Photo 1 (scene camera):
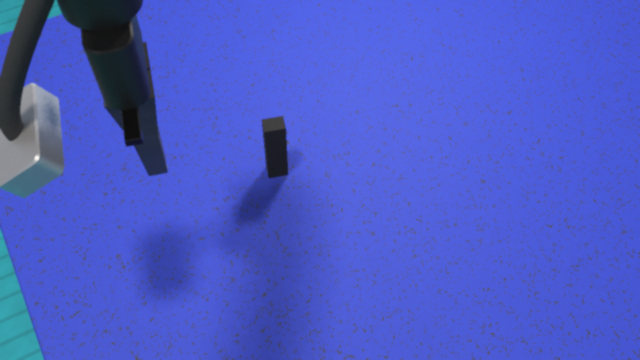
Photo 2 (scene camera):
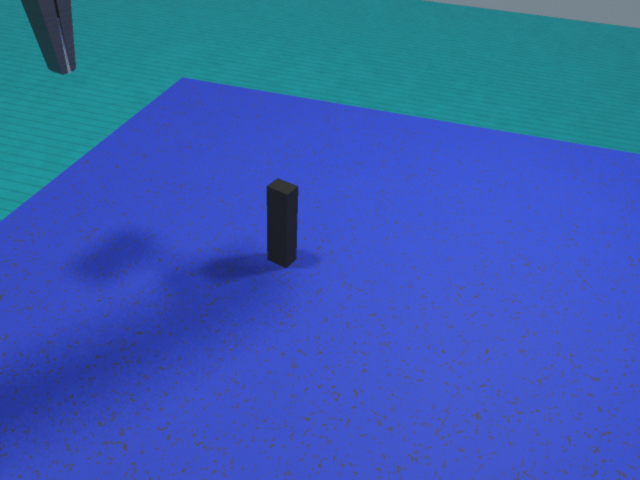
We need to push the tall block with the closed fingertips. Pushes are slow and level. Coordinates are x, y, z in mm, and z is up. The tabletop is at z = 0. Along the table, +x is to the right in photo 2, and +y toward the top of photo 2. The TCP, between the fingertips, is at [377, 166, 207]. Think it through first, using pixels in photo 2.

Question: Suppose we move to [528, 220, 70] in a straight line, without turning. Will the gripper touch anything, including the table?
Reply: Path of the gripper's tip: [62, 70] to [274, 195]
Height above the table: 207 mm to 70 mm
After 195 mm, a finger hits the tall block at [266, 186].
Answer: Yes.
